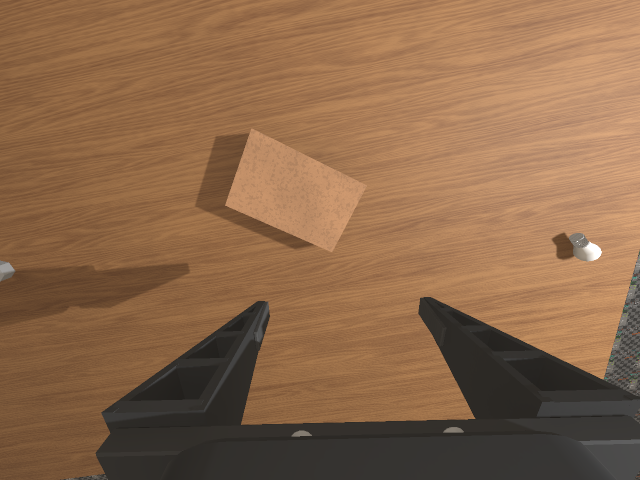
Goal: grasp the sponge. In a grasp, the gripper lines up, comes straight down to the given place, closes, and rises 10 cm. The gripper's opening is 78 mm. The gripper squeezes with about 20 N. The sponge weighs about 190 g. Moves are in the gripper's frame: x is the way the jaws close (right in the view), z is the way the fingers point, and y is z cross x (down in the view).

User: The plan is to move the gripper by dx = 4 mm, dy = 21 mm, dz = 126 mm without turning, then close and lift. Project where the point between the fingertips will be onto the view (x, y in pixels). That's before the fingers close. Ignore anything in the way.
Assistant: (335, 253)

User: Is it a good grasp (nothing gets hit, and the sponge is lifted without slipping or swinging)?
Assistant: No

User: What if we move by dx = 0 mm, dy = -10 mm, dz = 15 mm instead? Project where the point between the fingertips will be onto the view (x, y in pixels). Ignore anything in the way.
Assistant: (341, 277)

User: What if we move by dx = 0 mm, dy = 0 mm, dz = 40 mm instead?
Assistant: (337, 272)

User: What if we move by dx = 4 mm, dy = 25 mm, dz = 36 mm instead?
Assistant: (343, 306)

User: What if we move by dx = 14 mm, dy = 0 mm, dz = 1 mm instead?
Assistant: (369, 305)
